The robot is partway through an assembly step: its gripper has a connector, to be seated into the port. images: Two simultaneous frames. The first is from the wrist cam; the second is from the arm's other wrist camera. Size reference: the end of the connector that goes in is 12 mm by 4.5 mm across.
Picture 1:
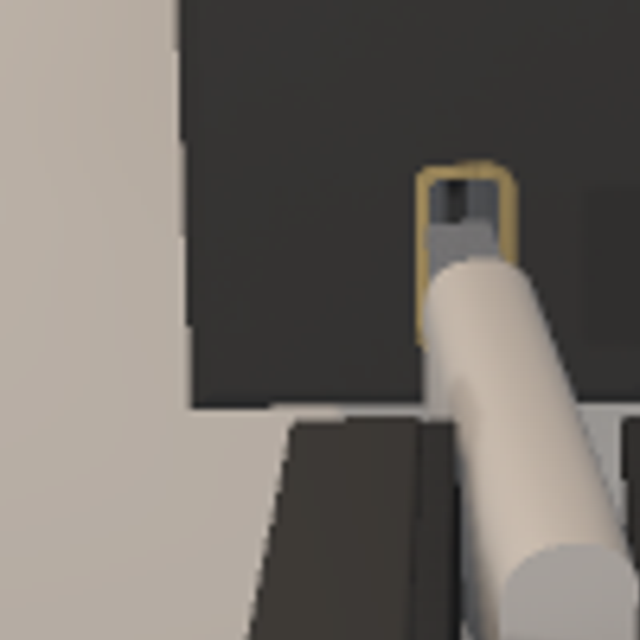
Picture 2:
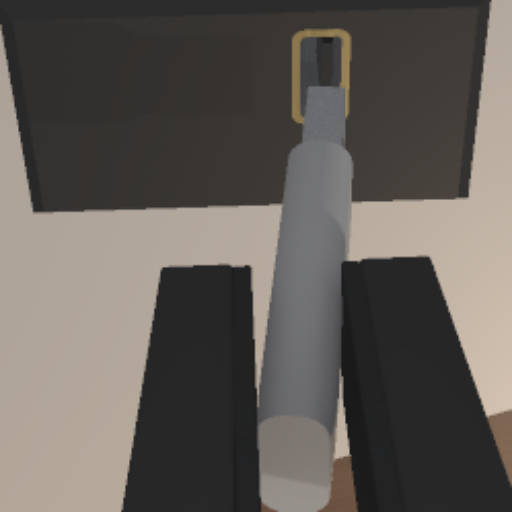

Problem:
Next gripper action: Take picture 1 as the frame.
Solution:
Swing the connector's rear end 7 degrees to the left, pivoting on its tip. Then slide it straight in.
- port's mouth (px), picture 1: (465,261)
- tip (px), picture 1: (460,303)
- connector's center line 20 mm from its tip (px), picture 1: (494,420)
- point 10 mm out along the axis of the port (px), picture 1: (462,310)
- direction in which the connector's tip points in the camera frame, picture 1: [-0.14, -0.15, 0.98]
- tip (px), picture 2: (326,125)
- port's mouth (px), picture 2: (320,77)
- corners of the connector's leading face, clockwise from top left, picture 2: (308,84), (346,86), (344,163), (308,162)
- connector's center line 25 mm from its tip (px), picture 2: (312,268)
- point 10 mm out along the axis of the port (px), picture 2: (325,127)
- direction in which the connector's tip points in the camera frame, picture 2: [0.09, -0.66, 0.74]
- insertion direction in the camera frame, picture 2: [-0.03, -0.67, 0.74]
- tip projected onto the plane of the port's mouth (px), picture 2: (321,78)
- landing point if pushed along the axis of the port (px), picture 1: (463,259)

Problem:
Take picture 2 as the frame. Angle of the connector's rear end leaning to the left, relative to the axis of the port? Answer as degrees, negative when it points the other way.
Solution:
7

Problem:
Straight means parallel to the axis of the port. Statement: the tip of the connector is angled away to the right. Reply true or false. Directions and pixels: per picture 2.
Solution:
true
